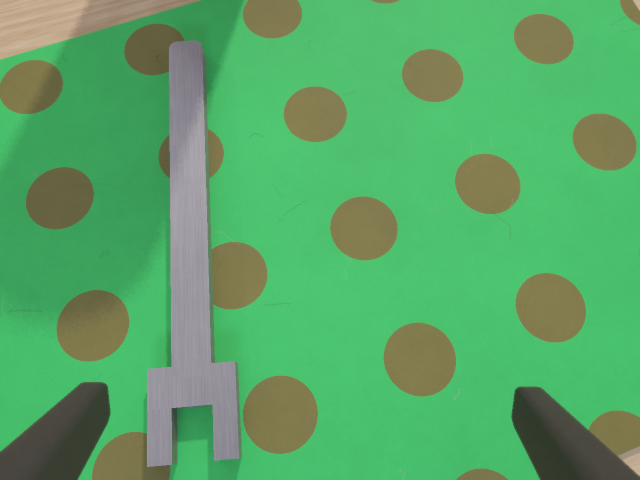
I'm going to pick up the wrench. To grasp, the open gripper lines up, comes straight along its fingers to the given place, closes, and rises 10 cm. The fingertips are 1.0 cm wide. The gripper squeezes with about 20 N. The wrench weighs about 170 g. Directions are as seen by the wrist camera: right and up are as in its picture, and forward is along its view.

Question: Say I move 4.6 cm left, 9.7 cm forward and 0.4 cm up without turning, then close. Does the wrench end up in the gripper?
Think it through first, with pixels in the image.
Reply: Open fingertips: [81, 313] and [292, 316]
Their height above the table: 0.7 cm
Way in: clear.
The fingers overlap it by 0.5 cm from their tips.
Width at the pads: 1.4 cm
Once gripped, the pads press on it about 5° from head-on.
Weight: about 170 g
Center of mass: [191, 249]
The pads can hold that.
Answer: Yes.
